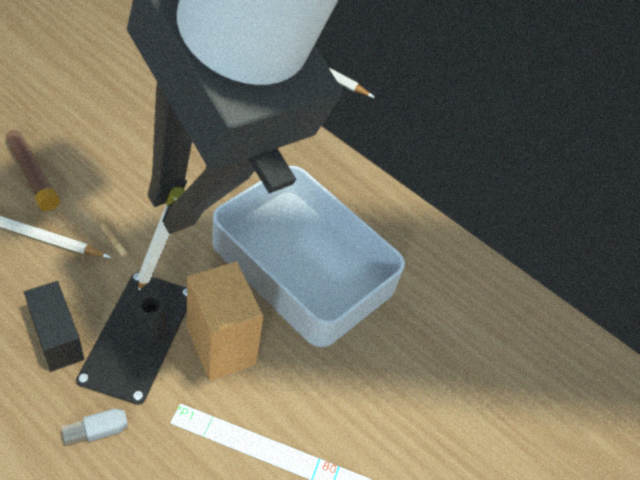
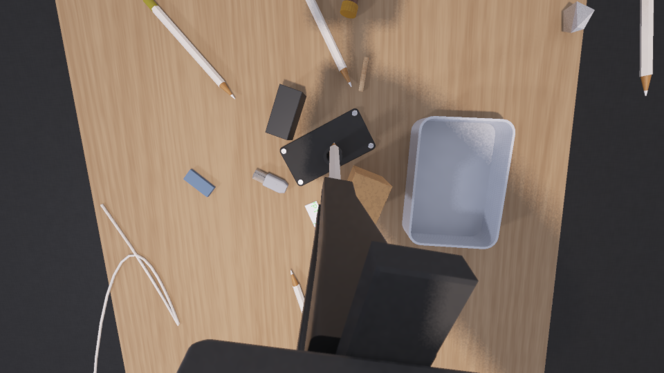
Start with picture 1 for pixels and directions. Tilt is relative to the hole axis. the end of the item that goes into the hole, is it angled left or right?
left

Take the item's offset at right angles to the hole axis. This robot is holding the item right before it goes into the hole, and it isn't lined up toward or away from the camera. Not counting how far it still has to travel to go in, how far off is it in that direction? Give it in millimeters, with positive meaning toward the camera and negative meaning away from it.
-12.3 mm

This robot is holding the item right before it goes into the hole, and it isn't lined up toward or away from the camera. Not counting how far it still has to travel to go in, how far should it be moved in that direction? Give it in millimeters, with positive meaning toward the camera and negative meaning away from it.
+12.3 mm

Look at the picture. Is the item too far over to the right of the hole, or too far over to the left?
left

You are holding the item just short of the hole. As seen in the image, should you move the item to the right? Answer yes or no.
Yes

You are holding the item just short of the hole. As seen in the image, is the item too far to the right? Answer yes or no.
No

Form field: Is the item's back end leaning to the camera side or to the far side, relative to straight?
The back end leans 11.5° to the camera side.

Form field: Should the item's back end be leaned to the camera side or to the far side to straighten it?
The back end should be leaned 11.5° to the far side.

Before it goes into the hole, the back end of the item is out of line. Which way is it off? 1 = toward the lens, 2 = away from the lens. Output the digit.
1
